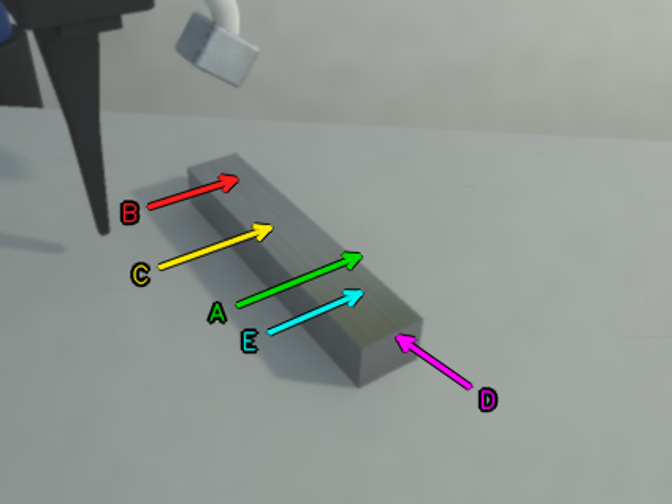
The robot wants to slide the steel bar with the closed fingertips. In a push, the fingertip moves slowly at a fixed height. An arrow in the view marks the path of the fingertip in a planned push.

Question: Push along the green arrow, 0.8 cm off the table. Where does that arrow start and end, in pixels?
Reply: From (238, 305) to (358, 256)

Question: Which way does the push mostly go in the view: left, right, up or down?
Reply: right

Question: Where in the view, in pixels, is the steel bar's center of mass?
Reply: (286, 250)

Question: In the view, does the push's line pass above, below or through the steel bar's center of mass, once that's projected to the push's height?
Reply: Below it

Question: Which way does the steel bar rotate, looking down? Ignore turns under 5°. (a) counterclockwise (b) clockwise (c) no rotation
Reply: a
